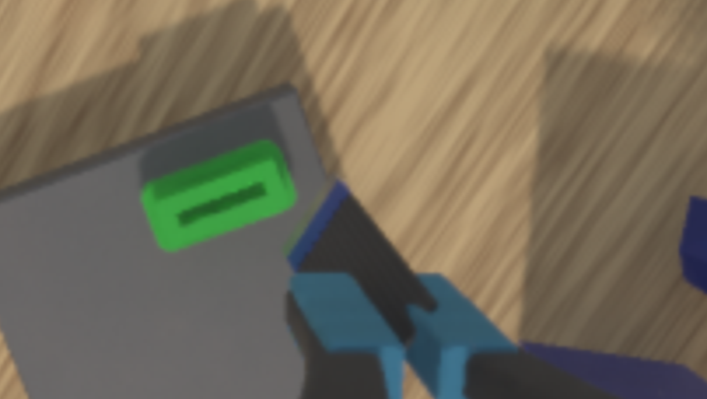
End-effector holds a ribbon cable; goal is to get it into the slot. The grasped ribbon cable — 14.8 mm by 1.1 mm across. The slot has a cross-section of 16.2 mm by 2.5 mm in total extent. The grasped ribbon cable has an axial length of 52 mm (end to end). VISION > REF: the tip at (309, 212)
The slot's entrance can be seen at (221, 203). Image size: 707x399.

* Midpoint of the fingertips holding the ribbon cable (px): (366, 302)
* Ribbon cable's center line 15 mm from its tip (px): (331, 245)
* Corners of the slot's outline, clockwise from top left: (176, 213), (262, 181), (267, 194), (181, 226)
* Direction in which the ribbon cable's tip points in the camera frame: [-0.05, -0.31, 0.95]
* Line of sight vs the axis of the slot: 13°
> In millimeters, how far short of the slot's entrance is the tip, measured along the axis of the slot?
Hard to tell from nearly end-on: probably 17 to 40 mm. A look from the side would help.
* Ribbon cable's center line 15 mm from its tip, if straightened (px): (326, 234)
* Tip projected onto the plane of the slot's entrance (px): (286, 182)
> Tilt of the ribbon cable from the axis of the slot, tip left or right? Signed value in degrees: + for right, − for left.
-3
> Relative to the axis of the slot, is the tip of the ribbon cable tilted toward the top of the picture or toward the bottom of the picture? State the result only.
Up
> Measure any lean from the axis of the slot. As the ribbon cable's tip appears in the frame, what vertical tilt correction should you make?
Tip tilted down
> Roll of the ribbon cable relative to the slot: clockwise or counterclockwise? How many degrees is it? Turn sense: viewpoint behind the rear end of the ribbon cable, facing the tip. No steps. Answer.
39° counterclockwise
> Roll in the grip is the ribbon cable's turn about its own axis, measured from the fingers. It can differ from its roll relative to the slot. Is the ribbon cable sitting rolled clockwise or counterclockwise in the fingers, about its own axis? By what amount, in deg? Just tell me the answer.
30° clockwise
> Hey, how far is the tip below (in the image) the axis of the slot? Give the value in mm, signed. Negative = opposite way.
-3.9
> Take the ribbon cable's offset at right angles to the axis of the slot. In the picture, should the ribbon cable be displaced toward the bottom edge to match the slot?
Yes
